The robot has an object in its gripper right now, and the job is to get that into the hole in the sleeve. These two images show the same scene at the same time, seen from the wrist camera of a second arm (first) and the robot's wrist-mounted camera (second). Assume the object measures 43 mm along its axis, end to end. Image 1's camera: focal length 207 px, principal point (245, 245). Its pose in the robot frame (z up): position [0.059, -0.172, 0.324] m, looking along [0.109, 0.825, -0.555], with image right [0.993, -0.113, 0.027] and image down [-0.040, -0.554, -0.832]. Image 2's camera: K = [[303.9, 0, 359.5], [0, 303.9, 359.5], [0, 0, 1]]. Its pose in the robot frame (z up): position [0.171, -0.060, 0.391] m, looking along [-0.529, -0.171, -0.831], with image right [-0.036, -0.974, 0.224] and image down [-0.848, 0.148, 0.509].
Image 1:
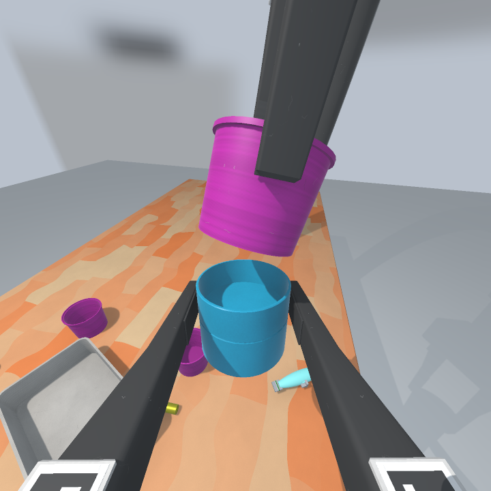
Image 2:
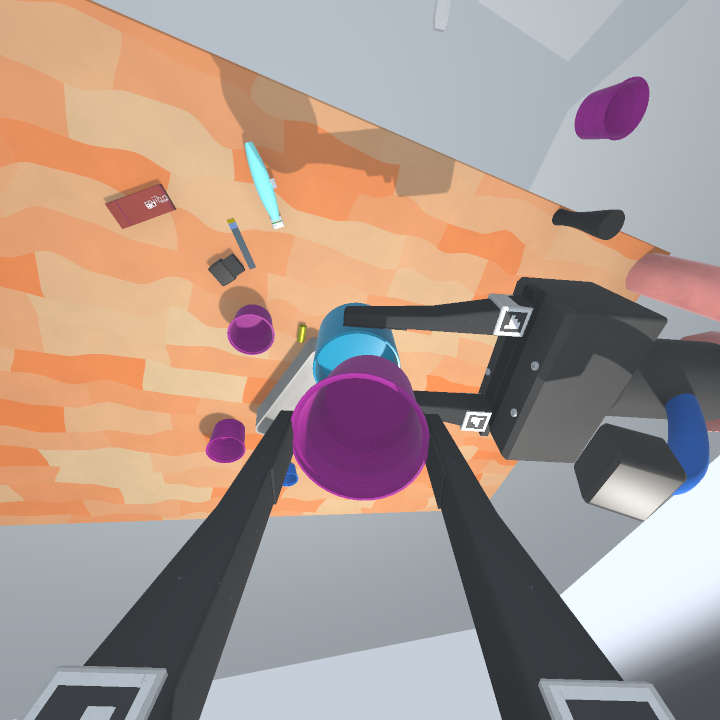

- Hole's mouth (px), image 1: (243, 280)
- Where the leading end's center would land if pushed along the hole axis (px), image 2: (365, 369)
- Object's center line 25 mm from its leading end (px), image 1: (261, 187)
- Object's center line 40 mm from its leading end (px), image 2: (358, 436)
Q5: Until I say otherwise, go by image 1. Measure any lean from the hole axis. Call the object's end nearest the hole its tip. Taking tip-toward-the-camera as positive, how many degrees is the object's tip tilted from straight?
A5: 10 degrees
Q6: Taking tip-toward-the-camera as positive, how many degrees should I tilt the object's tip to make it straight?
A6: -10 degrees
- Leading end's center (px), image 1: (246, 238)
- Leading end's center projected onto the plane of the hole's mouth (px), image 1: (245, 285)
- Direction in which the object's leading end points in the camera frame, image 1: [-0.28, 0.94, 0.21]
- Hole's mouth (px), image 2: (356, 370)
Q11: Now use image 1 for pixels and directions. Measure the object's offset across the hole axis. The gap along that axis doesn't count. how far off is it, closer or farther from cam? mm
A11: closer, 5.1 mm
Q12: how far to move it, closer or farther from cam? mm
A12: farther, 5.1 mm
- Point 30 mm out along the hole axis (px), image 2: (358, 403)
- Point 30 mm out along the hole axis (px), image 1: (243, 228)
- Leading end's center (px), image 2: (368, 398)
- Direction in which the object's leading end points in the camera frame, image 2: [0.12, -0.26, 0.96]
